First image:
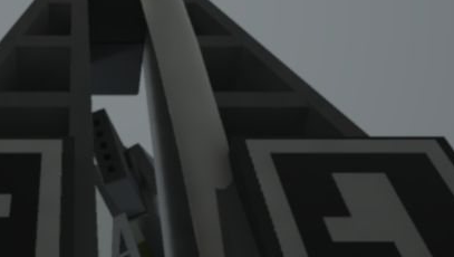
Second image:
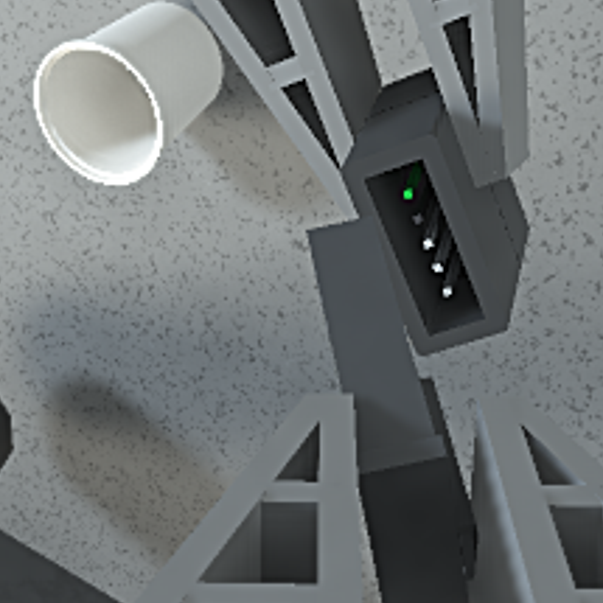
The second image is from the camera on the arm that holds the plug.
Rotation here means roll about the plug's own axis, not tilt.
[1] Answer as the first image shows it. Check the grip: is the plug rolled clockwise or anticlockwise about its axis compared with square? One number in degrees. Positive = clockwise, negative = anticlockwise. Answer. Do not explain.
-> 11
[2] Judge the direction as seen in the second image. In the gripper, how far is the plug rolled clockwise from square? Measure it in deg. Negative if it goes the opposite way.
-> -11
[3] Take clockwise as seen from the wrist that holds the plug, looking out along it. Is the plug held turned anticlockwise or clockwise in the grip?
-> anticlockwise
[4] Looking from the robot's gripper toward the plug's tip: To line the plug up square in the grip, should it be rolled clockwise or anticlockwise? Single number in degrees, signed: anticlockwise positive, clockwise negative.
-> -11
